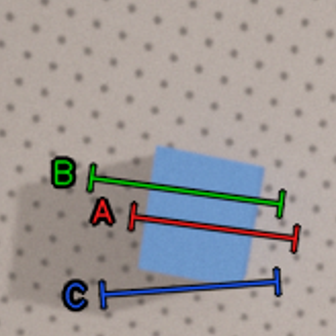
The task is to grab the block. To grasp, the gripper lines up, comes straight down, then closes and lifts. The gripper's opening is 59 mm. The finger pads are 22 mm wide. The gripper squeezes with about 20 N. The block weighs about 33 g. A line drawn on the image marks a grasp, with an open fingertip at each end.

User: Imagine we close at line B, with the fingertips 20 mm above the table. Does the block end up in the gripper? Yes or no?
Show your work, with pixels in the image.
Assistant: Open fingertips: (91, 178) and (280, 204)
Way in: clear.
The fingers overlap it by 11 mm from their tips.
Width at the pads: 31 mm
Once gripped, the pads press on it head-on.
Weight: about 33 g
Center of mass: (204, 215), 8 mm horizontally from the middle of where it's gripped
The pads can hold that.
Answer: Yes
